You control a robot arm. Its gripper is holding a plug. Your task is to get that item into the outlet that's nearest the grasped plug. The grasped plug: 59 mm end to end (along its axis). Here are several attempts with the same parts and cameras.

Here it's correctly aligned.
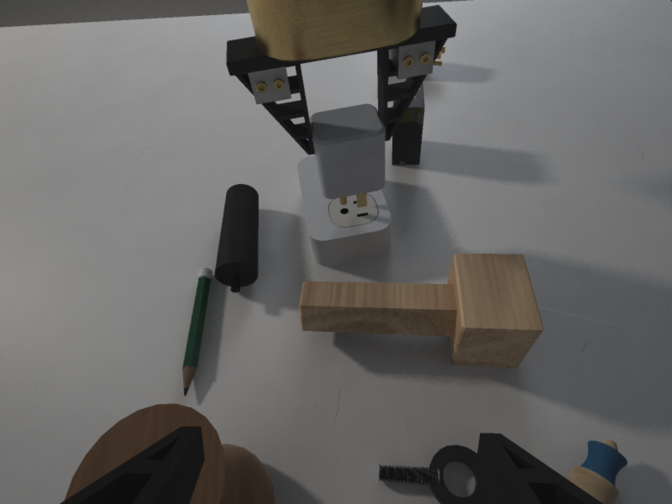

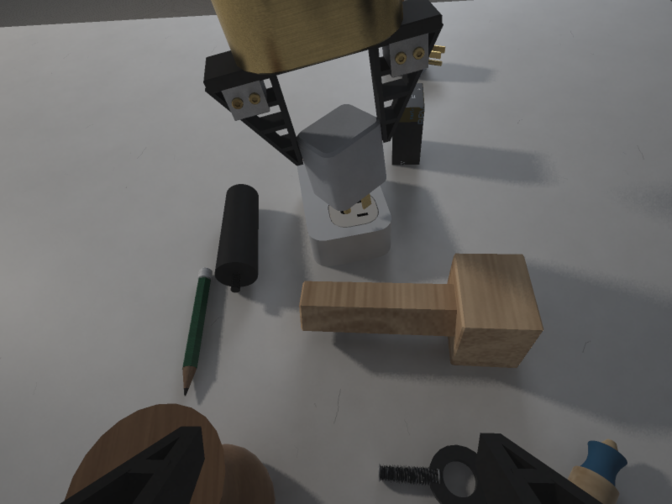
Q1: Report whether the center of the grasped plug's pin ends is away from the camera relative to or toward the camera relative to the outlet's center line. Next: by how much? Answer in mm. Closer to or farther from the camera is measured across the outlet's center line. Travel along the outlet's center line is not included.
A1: 8.5 mm toward
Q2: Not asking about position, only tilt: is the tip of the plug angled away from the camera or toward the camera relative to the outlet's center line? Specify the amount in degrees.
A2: 1° away
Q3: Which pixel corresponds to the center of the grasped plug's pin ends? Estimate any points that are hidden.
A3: (354, 206)

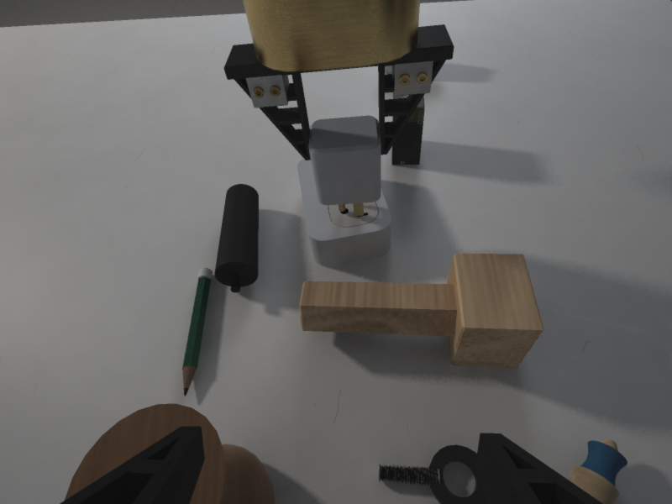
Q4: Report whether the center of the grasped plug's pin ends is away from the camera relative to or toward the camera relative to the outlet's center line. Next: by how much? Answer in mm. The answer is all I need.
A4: 2.0 mm toward
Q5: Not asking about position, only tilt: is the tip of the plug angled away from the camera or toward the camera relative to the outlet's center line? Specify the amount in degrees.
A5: 0°
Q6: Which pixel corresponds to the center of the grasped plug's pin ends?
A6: (350, 208)

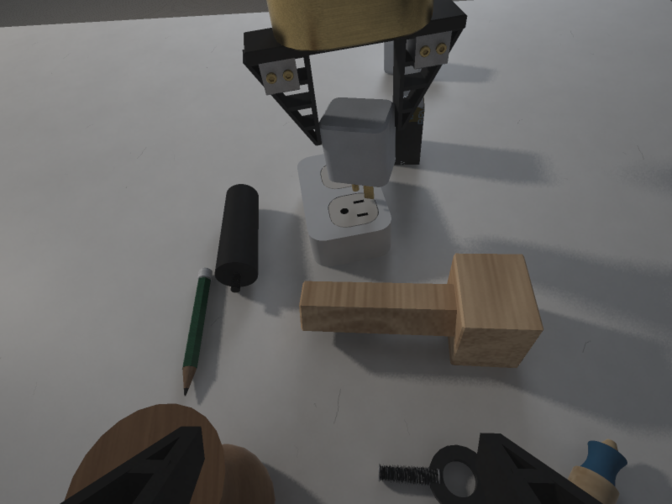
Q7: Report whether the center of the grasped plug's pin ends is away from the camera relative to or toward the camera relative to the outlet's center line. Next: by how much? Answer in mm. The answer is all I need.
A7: 9.7 mm away
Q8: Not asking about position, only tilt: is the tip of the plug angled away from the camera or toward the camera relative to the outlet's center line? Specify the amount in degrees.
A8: 1° away
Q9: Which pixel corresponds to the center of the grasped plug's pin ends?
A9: (364, 190)

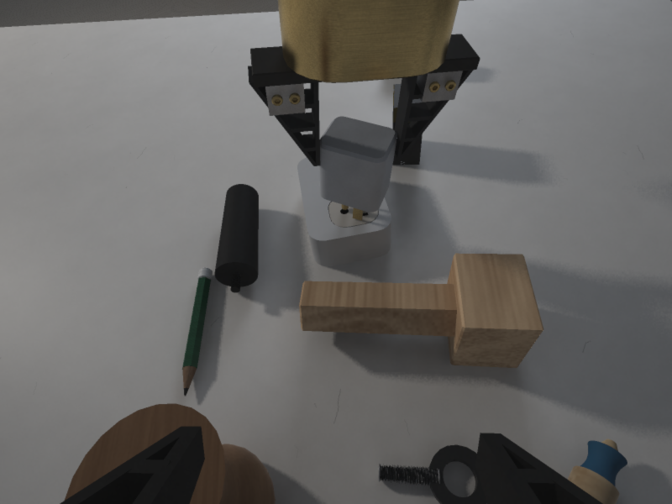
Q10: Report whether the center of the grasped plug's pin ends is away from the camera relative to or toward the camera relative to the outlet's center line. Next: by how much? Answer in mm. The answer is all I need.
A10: 1.7 mm toward
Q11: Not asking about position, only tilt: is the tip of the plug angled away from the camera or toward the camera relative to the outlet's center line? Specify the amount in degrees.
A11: 3° away
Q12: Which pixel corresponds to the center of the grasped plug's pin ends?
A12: (353, 210)

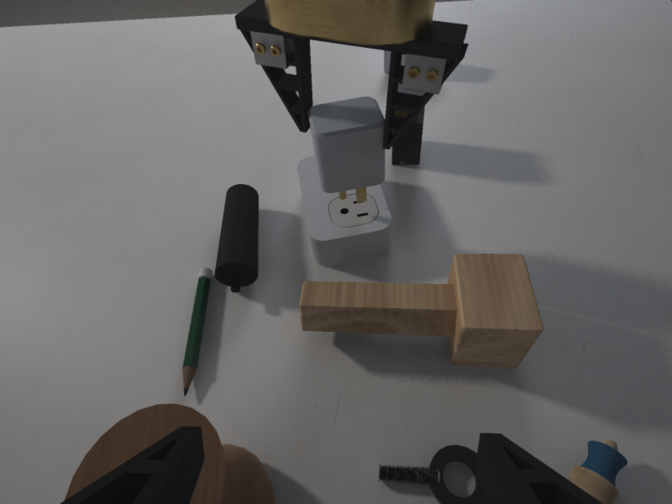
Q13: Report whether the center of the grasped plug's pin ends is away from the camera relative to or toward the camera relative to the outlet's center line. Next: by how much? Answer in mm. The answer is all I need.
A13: 0.4 mm away
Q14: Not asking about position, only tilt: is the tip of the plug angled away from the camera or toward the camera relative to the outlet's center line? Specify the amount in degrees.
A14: 0°
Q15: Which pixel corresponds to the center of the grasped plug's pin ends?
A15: (351, 196)
